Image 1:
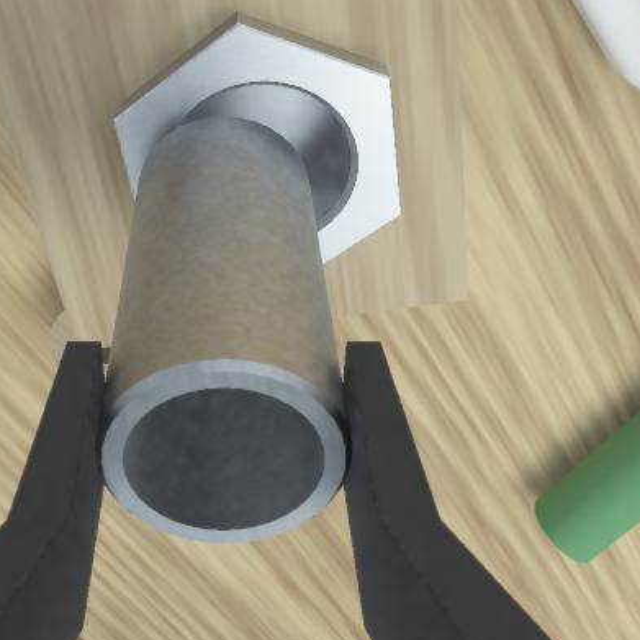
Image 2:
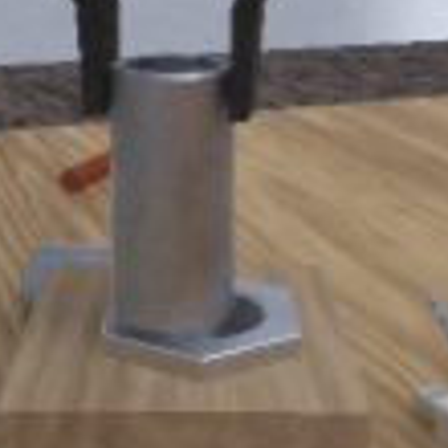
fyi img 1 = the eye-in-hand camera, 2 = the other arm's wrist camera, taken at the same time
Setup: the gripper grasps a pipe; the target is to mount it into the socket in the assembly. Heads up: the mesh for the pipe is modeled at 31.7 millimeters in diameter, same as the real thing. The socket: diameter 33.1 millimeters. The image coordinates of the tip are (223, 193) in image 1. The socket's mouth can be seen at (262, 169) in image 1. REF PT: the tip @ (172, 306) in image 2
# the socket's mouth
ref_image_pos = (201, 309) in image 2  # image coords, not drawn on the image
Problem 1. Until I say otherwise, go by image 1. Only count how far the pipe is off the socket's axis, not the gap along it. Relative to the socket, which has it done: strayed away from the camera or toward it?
away

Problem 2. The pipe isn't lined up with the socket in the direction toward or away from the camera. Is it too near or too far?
Too far

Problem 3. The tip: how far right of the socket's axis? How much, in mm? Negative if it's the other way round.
-7

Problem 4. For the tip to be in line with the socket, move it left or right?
Right
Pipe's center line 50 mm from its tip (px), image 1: (223, 383)
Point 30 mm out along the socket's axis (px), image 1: (269, 264)
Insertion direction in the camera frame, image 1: [0.00, -0.49, 0.87]
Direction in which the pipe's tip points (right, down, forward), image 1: [0.00, -0.49, 0.87]
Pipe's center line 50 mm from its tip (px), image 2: (172, 117)
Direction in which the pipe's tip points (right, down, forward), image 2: [-0.01, 0.99, 0.15]
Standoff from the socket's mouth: 2 mm
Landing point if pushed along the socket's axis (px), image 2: (172, 313)
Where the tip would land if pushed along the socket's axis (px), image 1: (223, 187)
